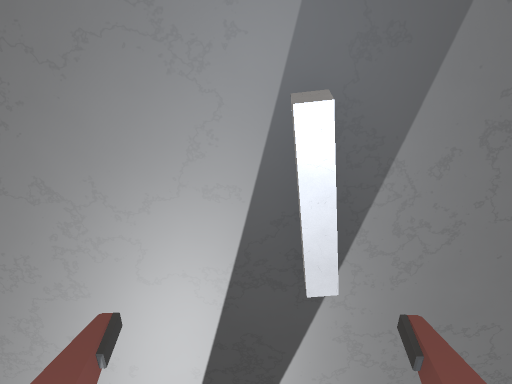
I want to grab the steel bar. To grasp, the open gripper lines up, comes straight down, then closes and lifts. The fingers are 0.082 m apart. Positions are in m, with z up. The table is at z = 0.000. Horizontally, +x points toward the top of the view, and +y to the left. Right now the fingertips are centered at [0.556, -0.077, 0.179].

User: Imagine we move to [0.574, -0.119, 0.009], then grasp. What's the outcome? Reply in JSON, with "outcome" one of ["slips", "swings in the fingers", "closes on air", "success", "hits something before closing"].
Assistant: {"outcome": "swings in the fingers"}

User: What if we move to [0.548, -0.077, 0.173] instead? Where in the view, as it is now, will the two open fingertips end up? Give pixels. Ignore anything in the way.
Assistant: [131, 321] and [388, 323]

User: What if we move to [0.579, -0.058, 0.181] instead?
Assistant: [37, 262] and [344, 263]

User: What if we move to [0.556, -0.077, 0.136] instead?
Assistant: [153, 235] and [365, 236]

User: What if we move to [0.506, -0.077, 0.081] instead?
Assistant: [186, 251] and [332, 252]

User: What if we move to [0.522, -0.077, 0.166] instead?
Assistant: [146, 358] and [371, 359]

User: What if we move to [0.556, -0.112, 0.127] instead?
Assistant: [245, 222] and [447, 223]
